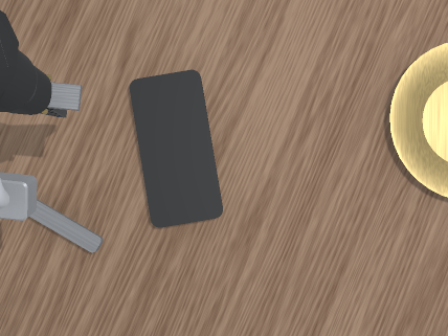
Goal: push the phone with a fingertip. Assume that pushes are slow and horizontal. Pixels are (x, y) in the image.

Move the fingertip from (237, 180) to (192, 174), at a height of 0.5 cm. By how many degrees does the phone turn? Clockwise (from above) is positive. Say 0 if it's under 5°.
16

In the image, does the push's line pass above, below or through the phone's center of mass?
Below it

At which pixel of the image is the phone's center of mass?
(176, 148)

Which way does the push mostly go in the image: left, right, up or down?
left
